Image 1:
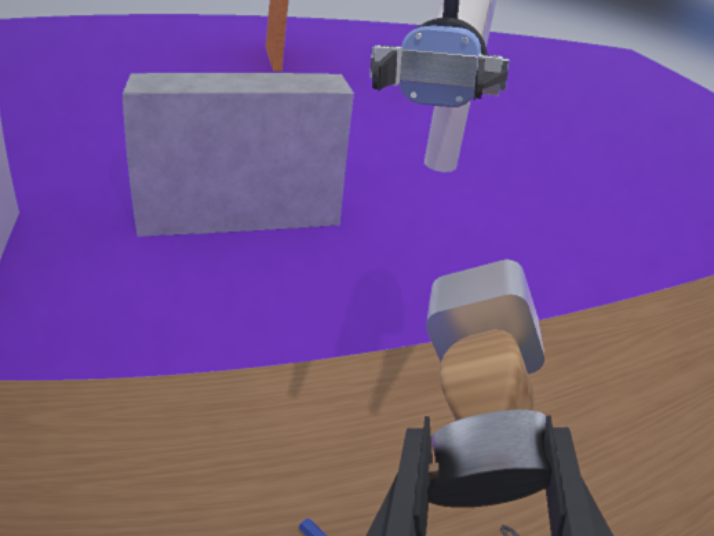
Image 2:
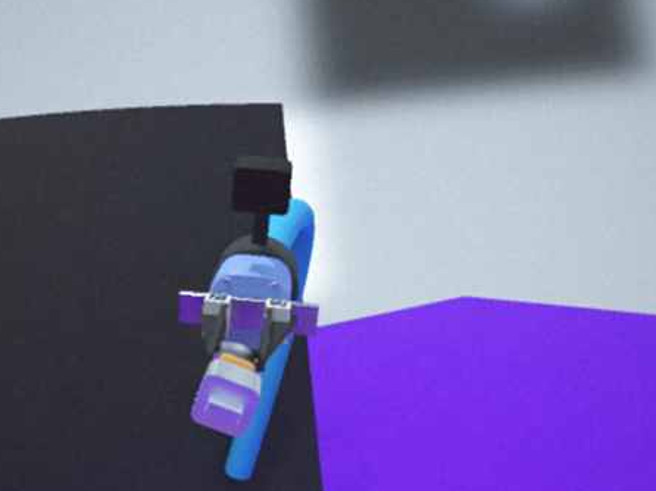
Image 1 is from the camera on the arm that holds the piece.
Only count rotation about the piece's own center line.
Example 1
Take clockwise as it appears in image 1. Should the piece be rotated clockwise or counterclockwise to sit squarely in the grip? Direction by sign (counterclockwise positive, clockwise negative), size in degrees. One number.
-17
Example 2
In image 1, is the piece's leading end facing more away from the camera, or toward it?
away
